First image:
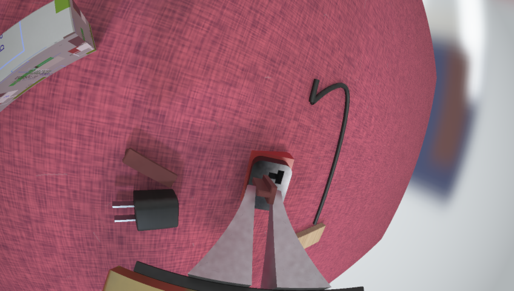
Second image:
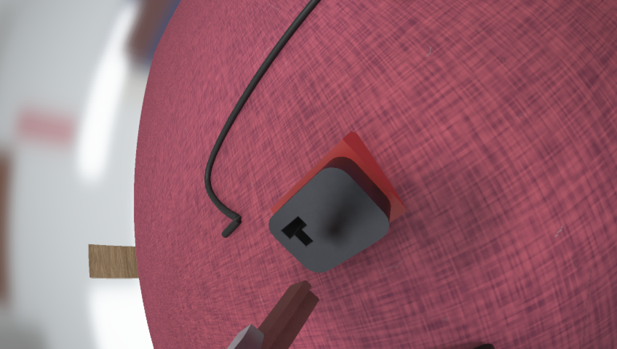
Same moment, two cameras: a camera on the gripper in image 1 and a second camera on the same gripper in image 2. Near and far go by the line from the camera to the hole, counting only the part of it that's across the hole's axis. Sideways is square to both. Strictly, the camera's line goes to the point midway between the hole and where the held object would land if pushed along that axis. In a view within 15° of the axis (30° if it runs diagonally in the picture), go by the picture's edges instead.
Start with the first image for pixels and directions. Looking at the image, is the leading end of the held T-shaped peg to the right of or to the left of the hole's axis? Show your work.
Leading end at (259, 180), hole at (275, 176)
Gap along the axis ≈ 19.7 mm
Pushed straight in, it lands at (258, 171)
Its miss has a component of 15.9 px to the left
Scale that way ≈ 1.13 px/mm
Offset = 15.9 / 1.13 = 14.1 mm
Answer: Left
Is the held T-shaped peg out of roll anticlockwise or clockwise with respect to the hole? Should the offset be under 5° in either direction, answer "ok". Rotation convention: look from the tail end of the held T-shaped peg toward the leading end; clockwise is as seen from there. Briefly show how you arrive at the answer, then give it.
Across its leading end, its midline runs from (253, 179) to (265, 181)
Matched to the hole, that would run from (253, 179) to (265, 181)
So it's rolled about 0°
Answer: ok
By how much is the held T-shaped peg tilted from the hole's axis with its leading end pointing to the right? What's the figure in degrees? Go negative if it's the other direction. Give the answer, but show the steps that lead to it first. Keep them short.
Leading end at (259, 180)
30 mm back along its center line: (264, 189)
If it were straight, that would be at (261, 198)
The difference has a component of 4.4 px to the right
At about 1.55 px/mm, that's 4.4 / 1.55 = 2.8 mm
Its tail end leans asin(2.8 / 30) = 5° that way, so its leading end points to the left
Answer: -5
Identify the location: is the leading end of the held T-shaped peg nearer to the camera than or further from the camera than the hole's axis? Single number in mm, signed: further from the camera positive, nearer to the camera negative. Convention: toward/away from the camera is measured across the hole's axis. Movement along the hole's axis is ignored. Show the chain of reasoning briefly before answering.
The first image: leading end at (259, 180), hole at (275, 176)
The second image: leading end at (307, 290), hole at (299, 234)
Let g be the gap along the axis, d the offset away from the first image's camera, and s the offset to the right in the first image
s ≈ -14.0 mm
In the first image it looks -1.2 mm out along the axis: 0.4 g + 0.91 d + 0.09 s = -1.2
In the second image it looks 16.7 mm out along the axis: 0.65 g - 0.74 d + 0.18 s = 16.7
Solving: g = 19.8 mm, d = -8.6 mm
Answer: -8.6
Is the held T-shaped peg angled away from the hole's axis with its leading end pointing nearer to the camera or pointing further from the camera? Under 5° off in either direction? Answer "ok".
Further
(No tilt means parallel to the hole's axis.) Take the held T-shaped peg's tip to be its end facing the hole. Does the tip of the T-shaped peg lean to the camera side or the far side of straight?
It leans to the far side, by 11°.
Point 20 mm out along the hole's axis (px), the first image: (278, 185)
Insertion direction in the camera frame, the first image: [-0.04, -0.23, 0.97]
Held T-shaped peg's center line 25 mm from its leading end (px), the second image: (273, 341)
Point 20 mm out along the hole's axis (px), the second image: (279, 262)
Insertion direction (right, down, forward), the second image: [0.34, -0.33, 0.88]
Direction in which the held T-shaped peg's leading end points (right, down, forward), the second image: [0.47, -0.45, 0.76]
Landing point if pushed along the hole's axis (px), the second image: (322, 260)
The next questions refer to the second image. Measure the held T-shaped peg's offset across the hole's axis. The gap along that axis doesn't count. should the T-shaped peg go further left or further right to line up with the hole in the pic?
further left
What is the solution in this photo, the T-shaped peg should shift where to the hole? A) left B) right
A
